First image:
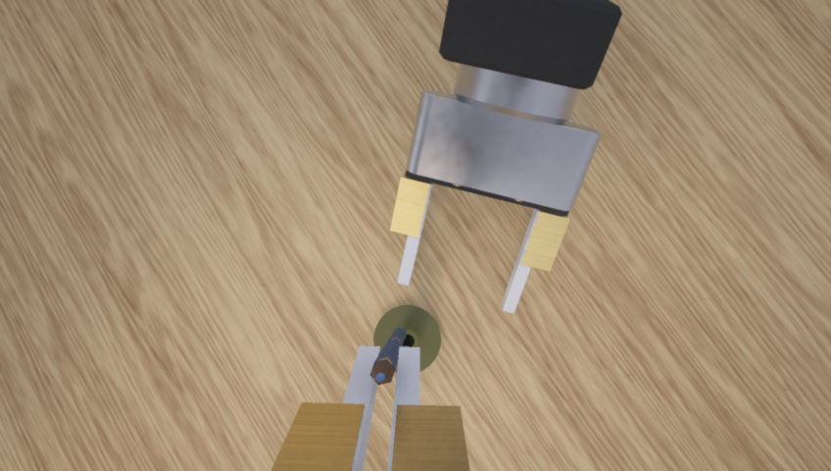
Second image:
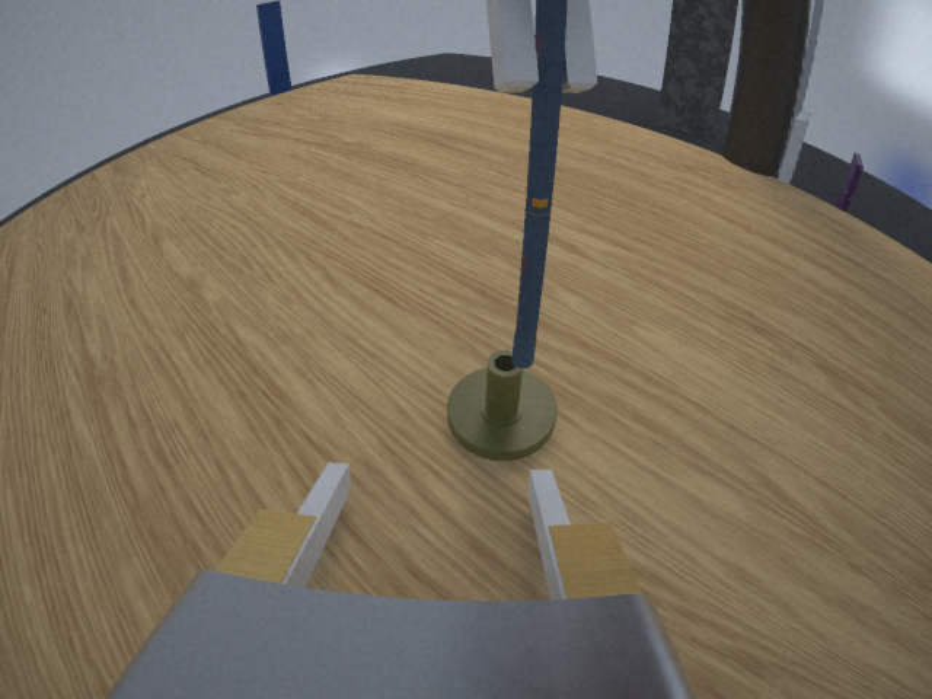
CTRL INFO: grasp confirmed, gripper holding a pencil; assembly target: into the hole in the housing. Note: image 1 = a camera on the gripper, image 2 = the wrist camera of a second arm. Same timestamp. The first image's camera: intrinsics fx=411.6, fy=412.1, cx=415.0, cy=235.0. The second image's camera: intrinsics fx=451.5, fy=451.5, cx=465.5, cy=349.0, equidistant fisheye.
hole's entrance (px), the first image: (407, 341)
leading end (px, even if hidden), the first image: (399, 333)
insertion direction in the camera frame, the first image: [0.00, 0.14, 0.99]
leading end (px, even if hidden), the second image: (522, 362)
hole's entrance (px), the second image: (505, 363)
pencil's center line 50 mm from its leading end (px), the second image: (536, 231)
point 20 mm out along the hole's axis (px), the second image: (508, 319)
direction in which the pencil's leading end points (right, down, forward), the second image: [0.01, 0.71, 0.70]
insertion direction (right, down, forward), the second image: [0.01, 0.71, 0.70]
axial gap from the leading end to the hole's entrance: 3.7 mm
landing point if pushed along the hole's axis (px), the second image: (521, 370)
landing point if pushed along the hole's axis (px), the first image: (400, 332)
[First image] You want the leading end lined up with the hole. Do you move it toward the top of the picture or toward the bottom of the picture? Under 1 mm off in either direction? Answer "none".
down
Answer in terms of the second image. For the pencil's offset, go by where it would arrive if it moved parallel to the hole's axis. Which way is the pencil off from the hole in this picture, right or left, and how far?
Right, 5.8 mm
